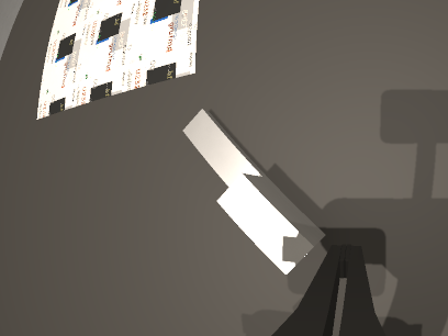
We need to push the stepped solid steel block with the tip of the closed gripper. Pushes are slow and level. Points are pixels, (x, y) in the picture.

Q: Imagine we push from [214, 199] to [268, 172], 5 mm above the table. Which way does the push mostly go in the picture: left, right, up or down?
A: right

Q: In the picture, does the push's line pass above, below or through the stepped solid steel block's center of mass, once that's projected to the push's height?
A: Above it

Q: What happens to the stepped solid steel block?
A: It slides, and turns clockwise by about 35° (seen from above).
